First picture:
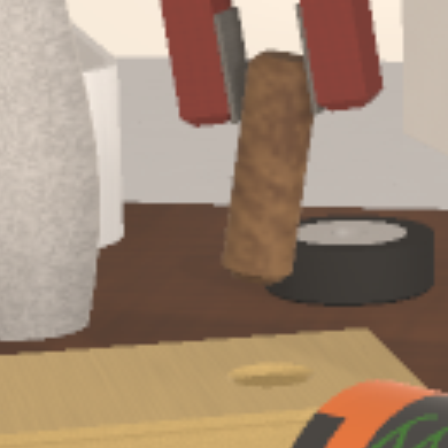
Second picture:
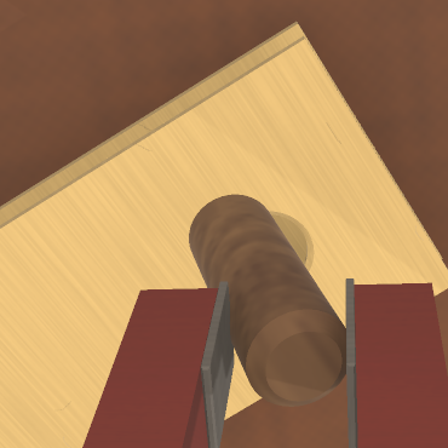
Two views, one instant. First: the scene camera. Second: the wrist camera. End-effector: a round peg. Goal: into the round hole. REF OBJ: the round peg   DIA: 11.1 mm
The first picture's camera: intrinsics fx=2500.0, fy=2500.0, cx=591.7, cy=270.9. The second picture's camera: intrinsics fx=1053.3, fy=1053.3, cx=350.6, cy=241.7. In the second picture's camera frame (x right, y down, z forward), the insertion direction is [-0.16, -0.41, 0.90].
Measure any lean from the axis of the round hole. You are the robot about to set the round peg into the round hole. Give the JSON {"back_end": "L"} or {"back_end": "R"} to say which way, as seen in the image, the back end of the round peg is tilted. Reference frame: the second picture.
{"back_end": "R"}

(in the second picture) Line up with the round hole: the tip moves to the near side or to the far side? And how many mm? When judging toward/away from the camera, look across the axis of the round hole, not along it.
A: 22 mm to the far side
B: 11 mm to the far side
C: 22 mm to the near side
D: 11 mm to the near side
B

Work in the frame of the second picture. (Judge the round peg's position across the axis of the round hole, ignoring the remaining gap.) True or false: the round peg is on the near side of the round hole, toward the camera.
True
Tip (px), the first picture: (255, 276)
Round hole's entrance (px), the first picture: (270, 374)
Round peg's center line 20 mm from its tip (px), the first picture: (272, 153)
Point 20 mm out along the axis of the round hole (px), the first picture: (267, 248)
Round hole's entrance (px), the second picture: (266, 254)
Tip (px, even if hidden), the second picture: (229, 230)
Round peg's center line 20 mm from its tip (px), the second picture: (266, 298)
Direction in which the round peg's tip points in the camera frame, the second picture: [-0.31, -0.39, 0.87]
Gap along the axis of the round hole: 13 mm
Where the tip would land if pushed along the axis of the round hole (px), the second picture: (224, 192)
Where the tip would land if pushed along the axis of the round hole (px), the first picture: (257, 356)

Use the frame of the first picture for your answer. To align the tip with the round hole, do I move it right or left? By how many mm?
2 mm right

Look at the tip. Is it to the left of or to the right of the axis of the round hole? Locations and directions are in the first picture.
Left
